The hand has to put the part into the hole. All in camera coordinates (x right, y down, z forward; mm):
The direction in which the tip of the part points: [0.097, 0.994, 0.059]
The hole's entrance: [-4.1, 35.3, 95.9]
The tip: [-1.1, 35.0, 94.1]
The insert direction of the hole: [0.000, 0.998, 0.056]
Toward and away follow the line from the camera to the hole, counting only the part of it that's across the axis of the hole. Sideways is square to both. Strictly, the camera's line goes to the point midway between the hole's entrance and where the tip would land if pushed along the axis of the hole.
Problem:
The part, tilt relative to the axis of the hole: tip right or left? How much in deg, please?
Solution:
right, 6°
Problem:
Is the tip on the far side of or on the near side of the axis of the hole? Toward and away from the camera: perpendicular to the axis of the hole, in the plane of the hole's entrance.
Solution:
near side
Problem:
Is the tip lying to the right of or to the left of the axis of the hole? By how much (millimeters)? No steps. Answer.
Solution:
right, 2.9 mm
